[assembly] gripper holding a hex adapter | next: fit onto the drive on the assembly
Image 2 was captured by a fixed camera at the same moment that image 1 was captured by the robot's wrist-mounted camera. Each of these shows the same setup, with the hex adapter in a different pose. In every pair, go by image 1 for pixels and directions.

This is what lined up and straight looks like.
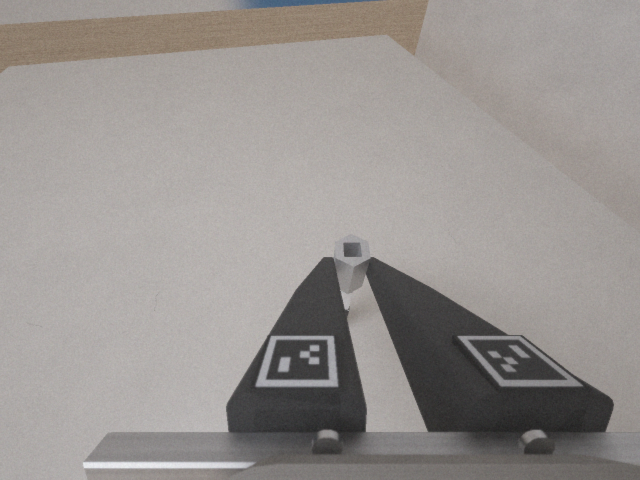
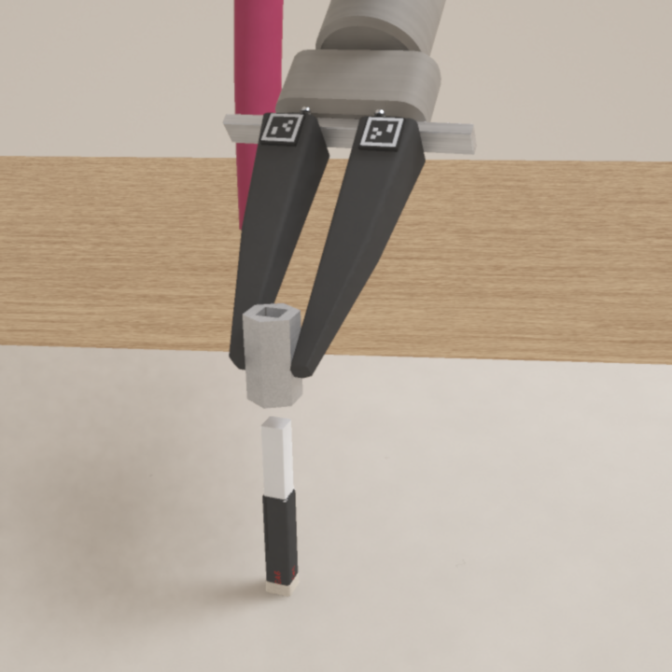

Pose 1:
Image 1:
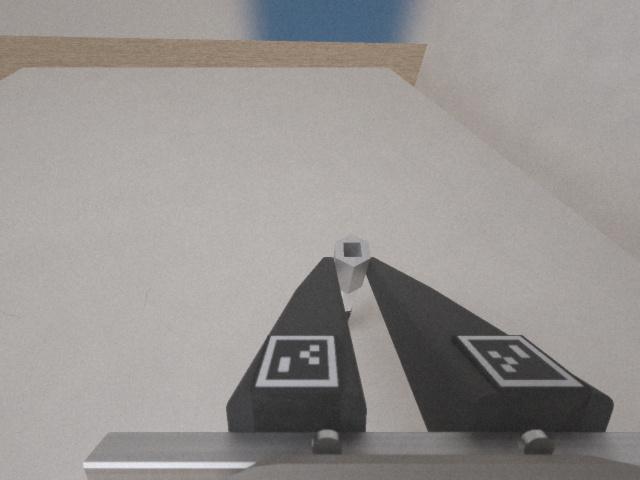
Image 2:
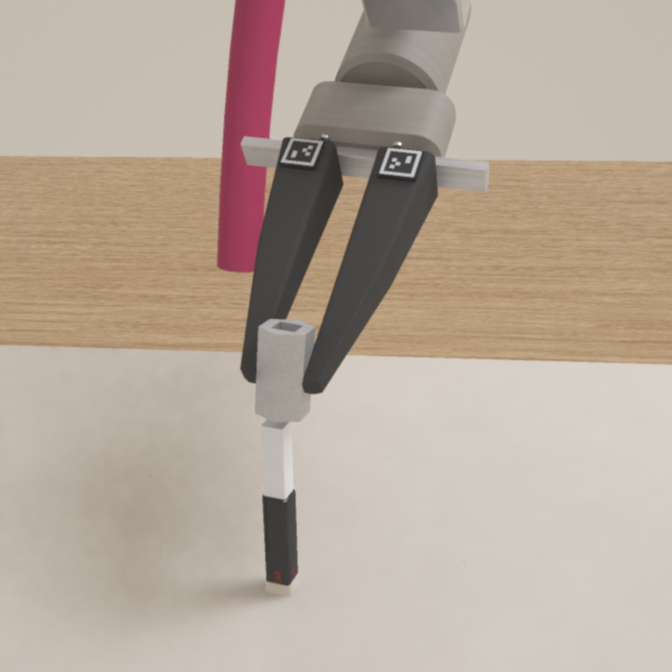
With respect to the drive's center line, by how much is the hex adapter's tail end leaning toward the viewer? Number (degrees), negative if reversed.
6
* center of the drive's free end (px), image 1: [350, 283]
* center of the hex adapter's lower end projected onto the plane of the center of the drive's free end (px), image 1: [345, 283]
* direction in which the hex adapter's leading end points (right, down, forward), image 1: [0.00, 0.59, 0.81]

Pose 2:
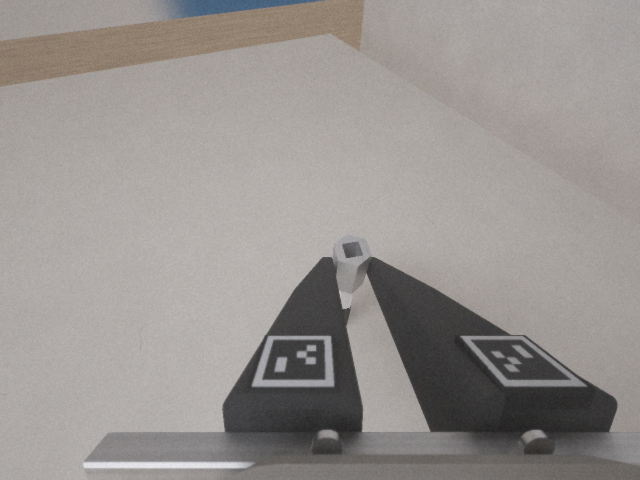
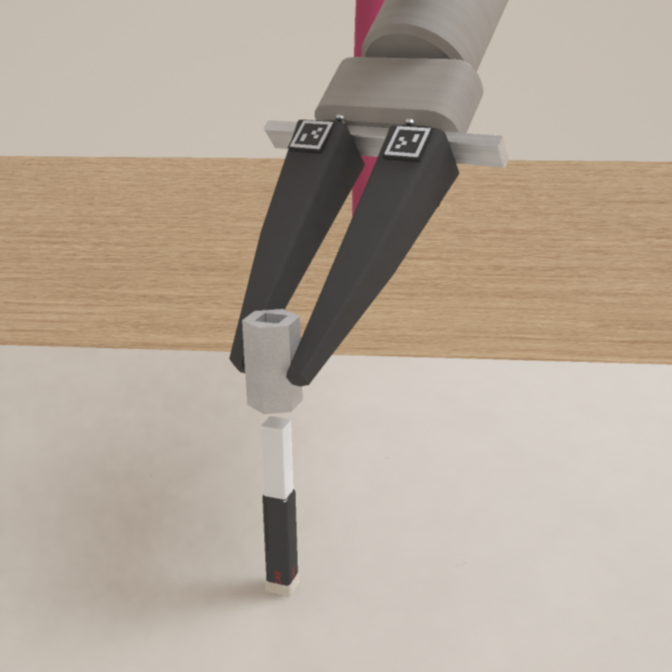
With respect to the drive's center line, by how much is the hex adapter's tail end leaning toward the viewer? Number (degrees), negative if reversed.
0
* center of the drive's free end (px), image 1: [346, 285]
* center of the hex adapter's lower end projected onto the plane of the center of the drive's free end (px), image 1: [345, 285]
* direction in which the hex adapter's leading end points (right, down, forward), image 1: [0.00, 0.59, 0.81]

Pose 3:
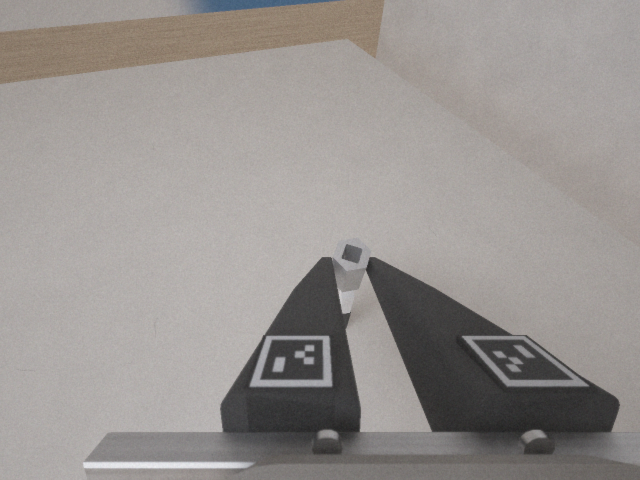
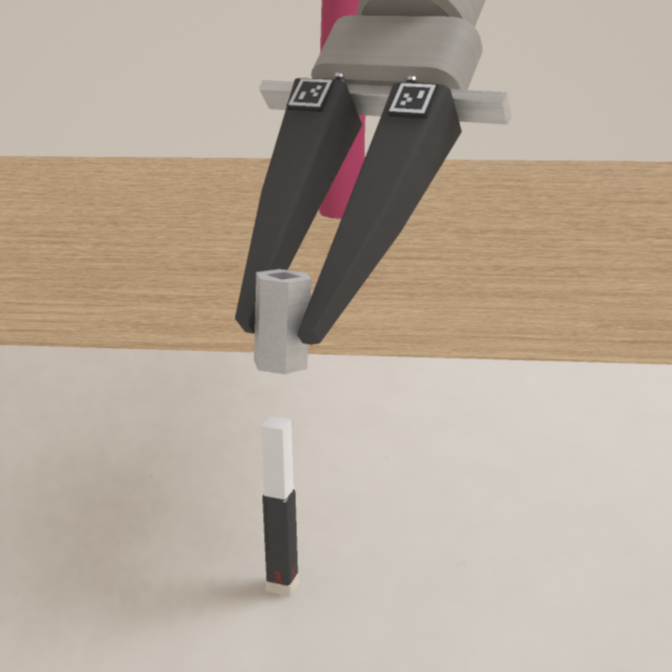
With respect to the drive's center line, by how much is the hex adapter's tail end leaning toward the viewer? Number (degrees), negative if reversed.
6
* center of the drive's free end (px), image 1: [347, 292]
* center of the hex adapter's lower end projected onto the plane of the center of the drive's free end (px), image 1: [344, 293]
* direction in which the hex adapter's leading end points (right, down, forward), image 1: [0.01, 0.50, 0.86]
